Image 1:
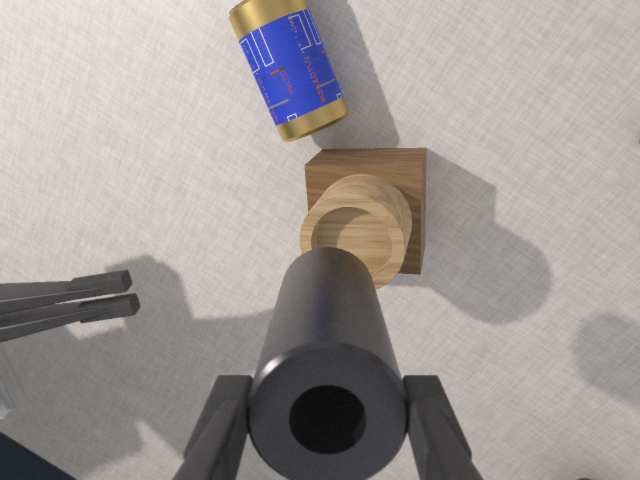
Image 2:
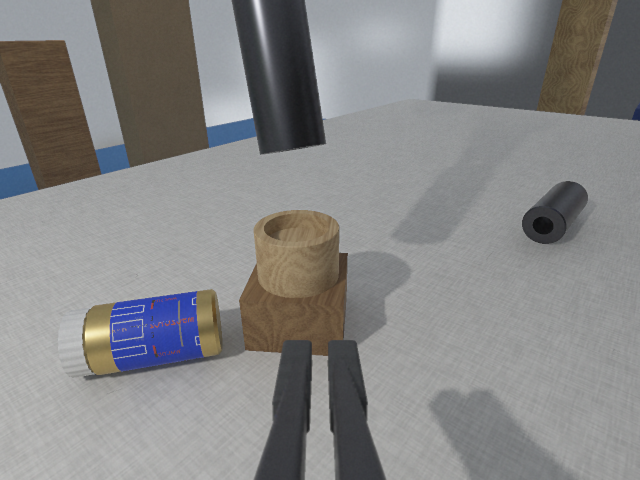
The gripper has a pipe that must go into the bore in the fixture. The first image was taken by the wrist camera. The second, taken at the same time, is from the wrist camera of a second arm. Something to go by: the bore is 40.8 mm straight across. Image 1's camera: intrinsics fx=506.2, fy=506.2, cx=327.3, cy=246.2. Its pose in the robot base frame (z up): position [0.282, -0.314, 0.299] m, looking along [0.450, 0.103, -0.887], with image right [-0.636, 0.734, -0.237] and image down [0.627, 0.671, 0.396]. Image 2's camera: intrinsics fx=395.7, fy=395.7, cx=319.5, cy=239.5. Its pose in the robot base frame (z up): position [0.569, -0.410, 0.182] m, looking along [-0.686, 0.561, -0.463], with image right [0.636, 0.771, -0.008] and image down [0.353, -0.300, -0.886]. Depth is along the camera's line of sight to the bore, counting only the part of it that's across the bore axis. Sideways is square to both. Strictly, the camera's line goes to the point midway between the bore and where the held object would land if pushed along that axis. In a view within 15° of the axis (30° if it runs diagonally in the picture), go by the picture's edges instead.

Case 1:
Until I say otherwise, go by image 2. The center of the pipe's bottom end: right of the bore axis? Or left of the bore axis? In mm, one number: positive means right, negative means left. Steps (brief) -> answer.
Tip at (293, 149), bore at (296, 226)
Gap along the axis ≈ 48.4 mm
Pushed straight in, it lands at (296, 226)
Its miss has a component of 0.3 px left
Scale that way ≈ 1.61 px/mm
Offset = 0.3 / 1.61 = 0.2 mm
Answer: -0.2

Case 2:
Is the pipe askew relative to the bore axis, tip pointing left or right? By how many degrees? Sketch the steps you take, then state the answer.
Tip at (293, 149)
50 mm back along its center line: (277, 55)
If it were straight, that would be at (289, 51)
The difference has a component of 12.3 px left
At about 1.91 px/mm, that's 12.3 / 1.91 = 6.4 mm
Its rear end leans asin(6.4 / 50) = 7° that way, so its tip points right
Answer: Right, 7 degrees

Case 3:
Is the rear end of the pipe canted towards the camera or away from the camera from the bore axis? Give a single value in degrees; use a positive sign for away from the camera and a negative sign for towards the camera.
16

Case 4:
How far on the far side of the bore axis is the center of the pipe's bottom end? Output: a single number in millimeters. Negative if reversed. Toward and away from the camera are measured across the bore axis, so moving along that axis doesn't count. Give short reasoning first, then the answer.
Image 2: tip at (293, 149), bore at (296, 226)
Image 1: tip at (327, 292), bore at (350, 246)
Let g be the gap along the axis, d the offset away from image 2's camera, and s the offset to the right in image 2
s ≈ -0.2 mm
In image 2 it looks 43.7 mm out along the axis: 0.9 g + 0.43 d = 43.7
In image 1 it looks 0.0 mm across the axis (right is positive): 0.8 d + 0.6 s = 0.0
Solving: g = 48.5 mm, d = 0.2 mm
Answer: 0.2

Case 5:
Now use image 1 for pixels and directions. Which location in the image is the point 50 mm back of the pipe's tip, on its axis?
(327, 343)

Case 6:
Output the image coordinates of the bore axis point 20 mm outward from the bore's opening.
(342, 263)

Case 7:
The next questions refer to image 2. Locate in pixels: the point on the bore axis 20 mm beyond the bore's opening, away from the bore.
(295, 196)

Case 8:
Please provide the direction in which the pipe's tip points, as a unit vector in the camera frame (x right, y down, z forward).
[0.15, 0.97, 0.21]

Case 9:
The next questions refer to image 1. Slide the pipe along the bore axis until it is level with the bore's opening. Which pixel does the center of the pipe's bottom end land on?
(351, 245)
